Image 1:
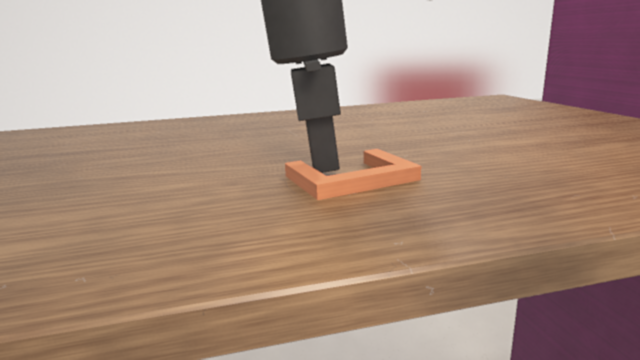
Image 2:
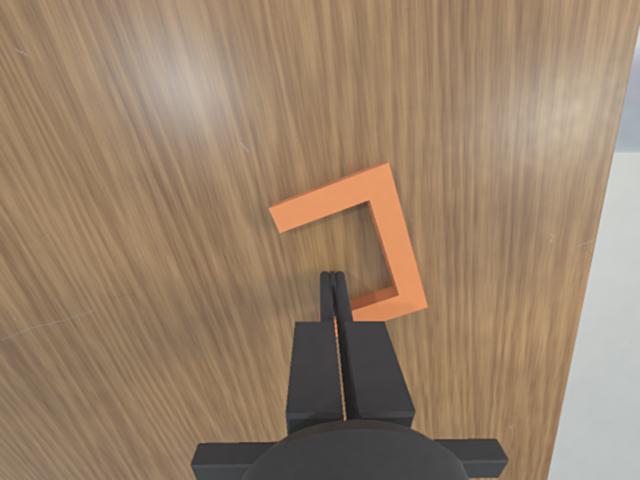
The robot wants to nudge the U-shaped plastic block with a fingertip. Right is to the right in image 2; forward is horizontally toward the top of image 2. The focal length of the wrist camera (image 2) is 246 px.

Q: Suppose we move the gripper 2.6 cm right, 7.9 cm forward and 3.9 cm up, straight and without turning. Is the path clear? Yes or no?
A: Yes
